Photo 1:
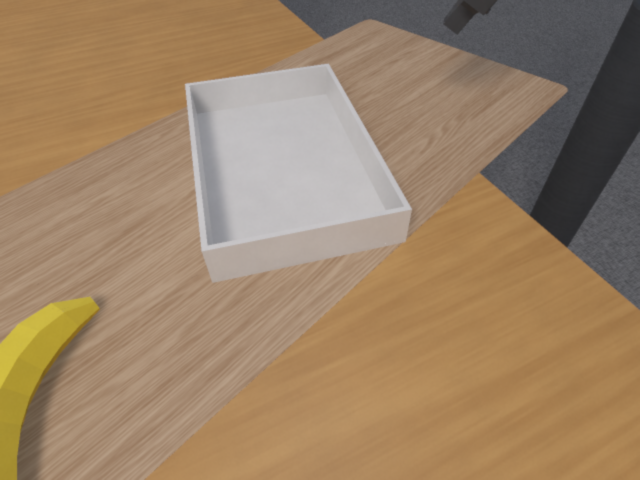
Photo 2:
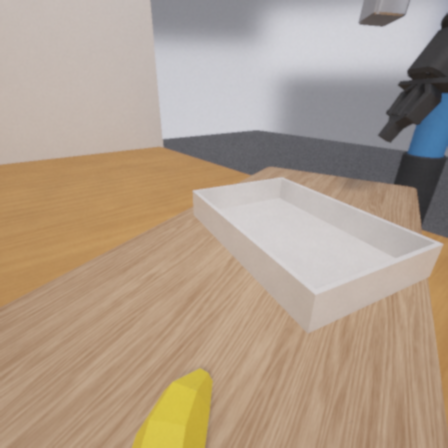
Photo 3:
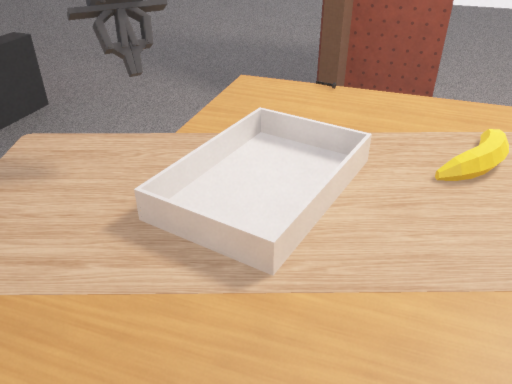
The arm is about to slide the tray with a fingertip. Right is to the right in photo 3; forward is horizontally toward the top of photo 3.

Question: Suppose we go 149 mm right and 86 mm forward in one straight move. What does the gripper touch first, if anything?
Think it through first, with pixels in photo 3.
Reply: Path of the gripper's tip: (136, 74) to (276, 51)
Height above the table: 98 mm to 98 mm
Nothing is in the way.
Answer: Nothing
